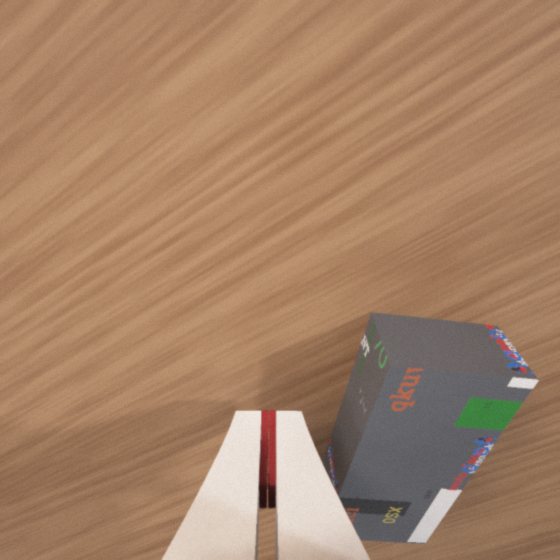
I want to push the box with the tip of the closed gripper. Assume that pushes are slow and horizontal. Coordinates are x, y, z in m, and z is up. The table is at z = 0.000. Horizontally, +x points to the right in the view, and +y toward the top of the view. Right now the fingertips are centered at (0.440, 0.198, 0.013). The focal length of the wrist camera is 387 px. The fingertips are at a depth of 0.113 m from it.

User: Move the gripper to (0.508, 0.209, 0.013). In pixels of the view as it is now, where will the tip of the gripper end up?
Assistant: (511, 395)

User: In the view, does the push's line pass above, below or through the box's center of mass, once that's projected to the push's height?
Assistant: Above it

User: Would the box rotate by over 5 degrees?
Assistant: Yes
